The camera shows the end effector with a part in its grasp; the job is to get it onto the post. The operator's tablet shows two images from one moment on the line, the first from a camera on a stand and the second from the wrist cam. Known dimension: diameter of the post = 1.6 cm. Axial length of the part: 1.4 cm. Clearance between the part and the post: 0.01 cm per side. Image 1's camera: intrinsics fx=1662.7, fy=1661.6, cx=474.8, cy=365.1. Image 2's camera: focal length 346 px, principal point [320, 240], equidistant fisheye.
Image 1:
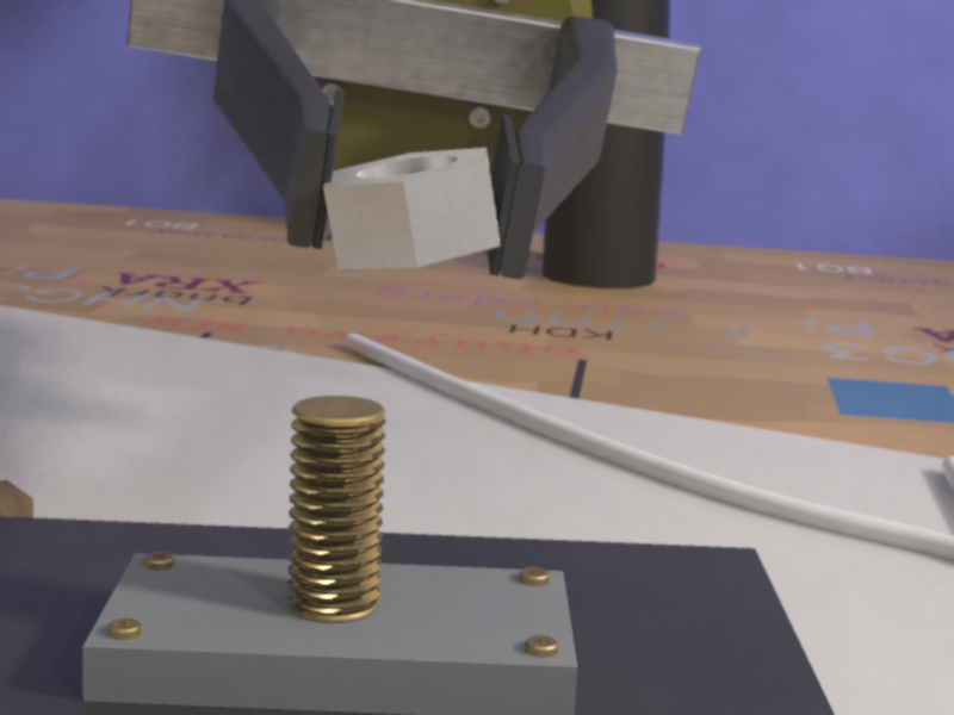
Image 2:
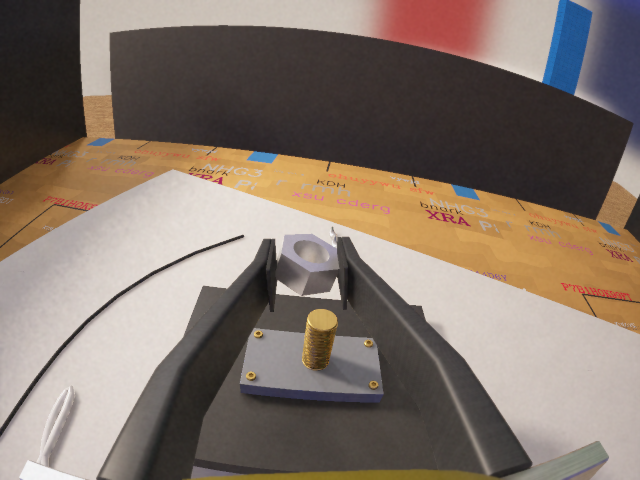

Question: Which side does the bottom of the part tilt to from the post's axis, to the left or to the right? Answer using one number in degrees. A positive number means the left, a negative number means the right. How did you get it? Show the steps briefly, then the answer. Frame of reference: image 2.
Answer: Bottom at [302, 275]
10 mm back along its center line: [309, 257]
If it were straight, that would be at [304, 257]
The difference has a component of 4.5 px to the right
At about 2.29 px/mm, that's 4.5 / 2.29 = 2.0 mm
Its upper end leans asin(2.0 / 10) = 12° that way, so its bottom points to the left
Answer: 12
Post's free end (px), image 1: [338, 407]
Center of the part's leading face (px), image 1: [420, 249]
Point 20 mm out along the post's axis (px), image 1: [342, 288]
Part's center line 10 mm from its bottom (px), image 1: [410, 188]
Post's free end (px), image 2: [322, 319]
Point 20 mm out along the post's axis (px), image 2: [327, 289]
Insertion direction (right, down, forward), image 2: [-0.12, 0.83, 0.55]
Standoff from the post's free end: 27.0 mm
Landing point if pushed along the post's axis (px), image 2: [298, 316]
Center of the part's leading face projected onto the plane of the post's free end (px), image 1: [414, 411]
